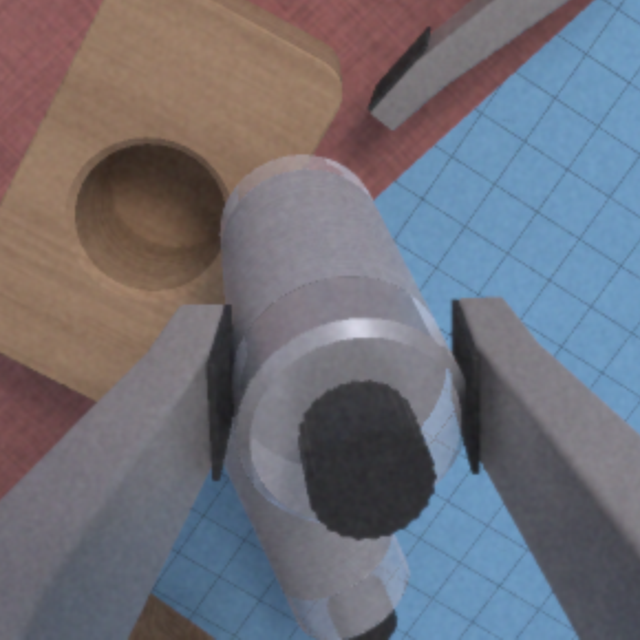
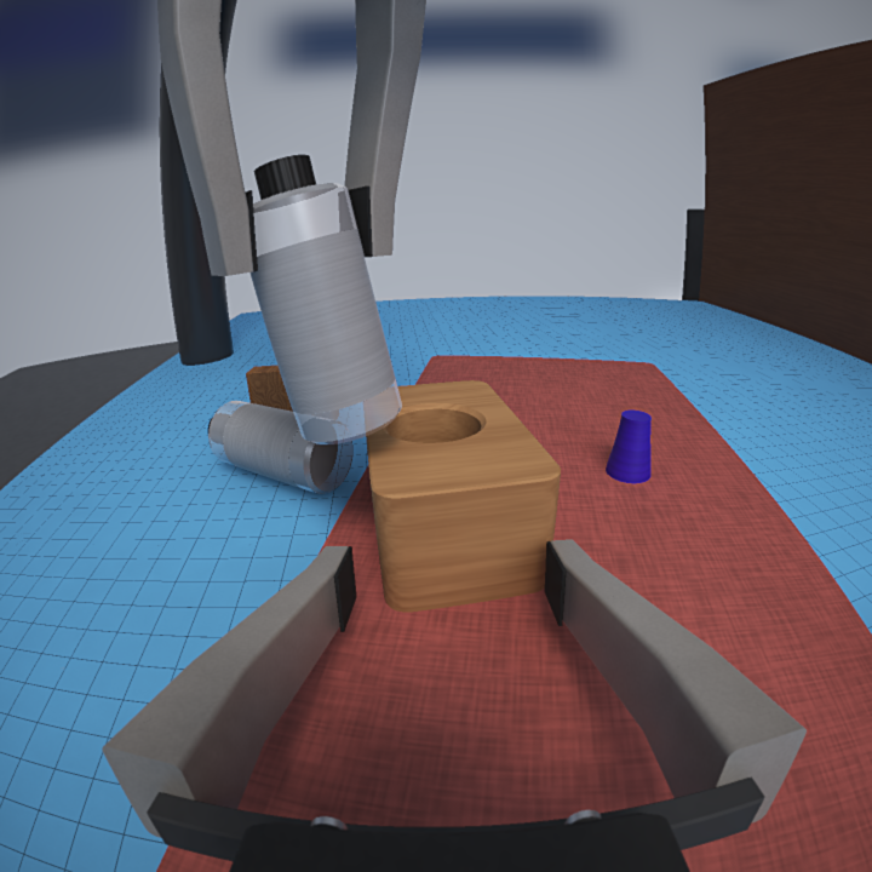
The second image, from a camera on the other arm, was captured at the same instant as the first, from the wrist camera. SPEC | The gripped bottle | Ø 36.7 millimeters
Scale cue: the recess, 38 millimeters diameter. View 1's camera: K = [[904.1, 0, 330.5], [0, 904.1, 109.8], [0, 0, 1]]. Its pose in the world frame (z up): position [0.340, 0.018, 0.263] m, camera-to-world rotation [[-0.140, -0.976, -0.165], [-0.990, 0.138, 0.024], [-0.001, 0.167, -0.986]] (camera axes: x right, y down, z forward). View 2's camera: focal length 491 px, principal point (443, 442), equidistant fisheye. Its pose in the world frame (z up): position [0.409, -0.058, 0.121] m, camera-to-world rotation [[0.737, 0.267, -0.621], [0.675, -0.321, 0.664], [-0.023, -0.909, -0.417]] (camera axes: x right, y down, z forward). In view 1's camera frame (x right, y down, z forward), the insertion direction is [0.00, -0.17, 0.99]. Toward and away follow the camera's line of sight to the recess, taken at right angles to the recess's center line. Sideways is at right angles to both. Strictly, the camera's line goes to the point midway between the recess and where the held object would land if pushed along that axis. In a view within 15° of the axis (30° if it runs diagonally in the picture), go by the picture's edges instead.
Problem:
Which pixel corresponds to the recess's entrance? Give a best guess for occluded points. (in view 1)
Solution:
(149, 220)
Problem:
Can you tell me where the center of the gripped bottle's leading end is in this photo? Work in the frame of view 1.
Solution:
(298, 225)
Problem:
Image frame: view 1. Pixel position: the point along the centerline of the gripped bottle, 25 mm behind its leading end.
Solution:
(311, 273)
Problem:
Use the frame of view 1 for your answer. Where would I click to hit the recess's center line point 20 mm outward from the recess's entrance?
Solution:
(131, 246)
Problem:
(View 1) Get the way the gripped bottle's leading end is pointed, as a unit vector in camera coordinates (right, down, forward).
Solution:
[-0.15, -0.28, 0.95]
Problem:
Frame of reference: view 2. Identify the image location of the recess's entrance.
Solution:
(433, 421)
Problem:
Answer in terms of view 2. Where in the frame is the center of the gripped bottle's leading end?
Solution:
(352, 422)
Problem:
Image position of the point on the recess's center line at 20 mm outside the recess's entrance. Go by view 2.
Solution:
(432, 373)
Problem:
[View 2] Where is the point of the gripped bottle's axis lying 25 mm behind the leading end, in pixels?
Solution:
(332, 355)
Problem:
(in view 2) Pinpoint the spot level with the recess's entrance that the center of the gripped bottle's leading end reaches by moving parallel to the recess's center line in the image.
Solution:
(355, 449)
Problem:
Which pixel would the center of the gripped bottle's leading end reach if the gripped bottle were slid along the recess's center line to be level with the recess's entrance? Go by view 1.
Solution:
(299, 213)
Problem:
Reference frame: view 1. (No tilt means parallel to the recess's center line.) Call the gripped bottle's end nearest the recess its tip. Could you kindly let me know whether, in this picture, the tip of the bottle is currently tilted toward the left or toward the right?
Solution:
The tip is tilted toward the left.
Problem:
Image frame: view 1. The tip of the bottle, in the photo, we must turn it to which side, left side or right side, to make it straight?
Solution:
right
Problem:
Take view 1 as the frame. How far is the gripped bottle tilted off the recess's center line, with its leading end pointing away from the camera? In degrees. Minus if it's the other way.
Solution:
-3
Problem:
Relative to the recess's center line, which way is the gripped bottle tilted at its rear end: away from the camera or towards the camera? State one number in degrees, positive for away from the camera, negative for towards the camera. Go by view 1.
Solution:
3
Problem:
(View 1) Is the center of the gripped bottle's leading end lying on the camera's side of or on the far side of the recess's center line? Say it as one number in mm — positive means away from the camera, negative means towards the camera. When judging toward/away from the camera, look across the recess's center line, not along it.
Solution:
-16.0
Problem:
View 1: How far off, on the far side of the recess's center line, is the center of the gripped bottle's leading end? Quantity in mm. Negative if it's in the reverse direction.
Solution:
-16.0
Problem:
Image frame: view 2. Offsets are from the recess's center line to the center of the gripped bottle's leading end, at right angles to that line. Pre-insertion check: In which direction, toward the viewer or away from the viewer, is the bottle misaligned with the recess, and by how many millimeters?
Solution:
Toward the viewer, 21.7 mm
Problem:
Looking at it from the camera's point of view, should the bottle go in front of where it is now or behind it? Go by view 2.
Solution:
behind
